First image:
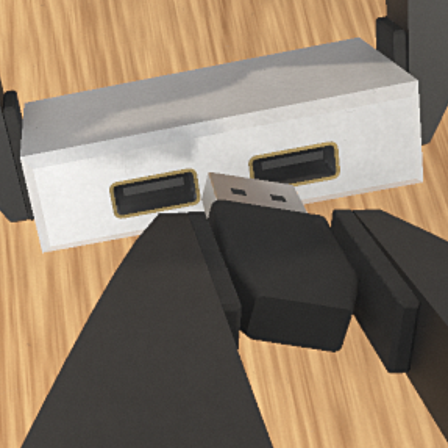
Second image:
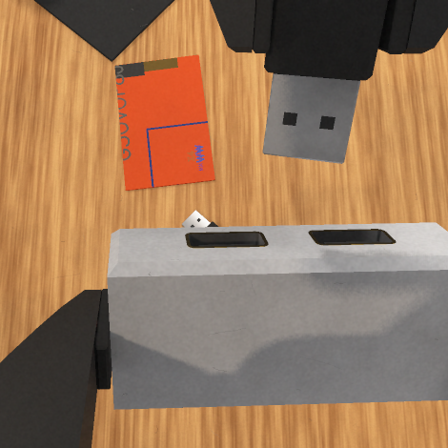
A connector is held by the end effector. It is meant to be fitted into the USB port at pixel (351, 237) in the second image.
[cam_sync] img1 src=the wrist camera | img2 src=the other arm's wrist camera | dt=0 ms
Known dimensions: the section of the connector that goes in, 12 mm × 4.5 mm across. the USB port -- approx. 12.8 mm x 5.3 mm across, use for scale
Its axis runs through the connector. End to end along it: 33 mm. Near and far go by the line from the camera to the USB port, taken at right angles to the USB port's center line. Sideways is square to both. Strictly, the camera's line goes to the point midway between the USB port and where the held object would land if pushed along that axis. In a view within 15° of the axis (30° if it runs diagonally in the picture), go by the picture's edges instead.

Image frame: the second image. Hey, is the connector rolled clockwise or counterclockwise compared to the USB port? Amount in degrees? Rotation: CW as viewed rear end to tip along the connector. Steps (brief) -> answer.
Across its tip, its midline runs from (263, 150) to (344, 160)
Matched to the USB port, that would run from (264, 154) to (341, 156)
So it's rolled about 20° clockwise
Answer: 20 degrees clockwise
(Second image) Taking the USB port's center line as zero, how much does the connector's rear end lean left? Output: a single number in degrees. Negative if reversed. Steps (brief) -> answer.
Tip at (303, 155)
20 mm back along its center line: (327, 12)
If it were straight, that would be at (320, 12)
The difference has a component of 7.2 px right
At about 7.61 px/mm, that's 7.2 / 7.61 = 0.9 mm
Its rear end leans asin(0.9 / 20) = 3° that way, so its tip points left
Answer: -3
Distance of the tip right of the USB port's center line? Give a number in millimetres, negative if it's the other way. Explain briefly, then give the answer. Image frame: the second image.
Tip at (303, 155), USB port at (351, 237)
Gap along the axis ≈ 16.2 mm
Pushed straight in, it lands at (292, 250)
Its miss has a component of 56.6 px left
Scale that way ≈ 6.13 px/mm
Offset = 56.6 / 6.13 = 9.2 mm
Answer: -9.2
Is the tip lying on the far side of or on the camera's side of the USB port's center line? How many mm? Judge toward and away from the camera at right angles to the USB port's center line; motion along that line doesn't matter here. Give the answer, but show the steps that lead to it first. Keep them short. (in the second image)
The second image: tip at (303, 155), USB port at (351, 237)
The first image: tip at (247, 192), USB port at (154, 193)
Let g be the gap along the axis, d the offset away from the second image's camera, and s the offset to the right in the second image
s ≈ -9.2 mm
In the second image it looks 11.3 mm out along the axis: 0.92 g + 0.38 d + 0.02 s = 11.3
In the first image it looks 3.2 mm out along the axis: 0.42 g + 0.82 d - 0.4 s = 3.2
Solving: g = 16.1 mm, d = -8.9 mm
Answer: 8.9 mm to the camera's side
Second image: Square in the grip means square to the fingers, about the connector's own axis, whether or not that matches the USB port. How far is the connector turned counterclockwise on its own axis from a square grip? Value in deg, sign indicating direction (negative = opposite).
-10
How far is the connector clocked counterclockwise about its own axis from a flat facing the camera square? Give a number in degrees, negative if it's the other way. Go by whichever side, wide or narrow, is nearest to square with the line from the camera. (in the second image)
-2
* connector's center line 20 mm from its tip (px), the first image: (275, 263)
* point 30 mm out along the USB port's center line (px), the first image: (182, 290)
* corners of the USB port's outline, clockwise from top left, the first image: (112, 186), (192, 170), (197, 201), (117, 216)
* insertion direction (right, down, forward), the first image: [-0.01, -0.36, 0.93]
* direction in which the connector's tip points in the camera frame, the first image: [0.04, -0.37, 0.93]
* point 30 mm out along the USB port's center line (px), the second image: (382, 55)
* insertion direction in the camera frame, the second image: [0.01, 0.90, 0.44]
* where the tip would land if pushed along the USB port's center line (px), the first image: (225, 150)
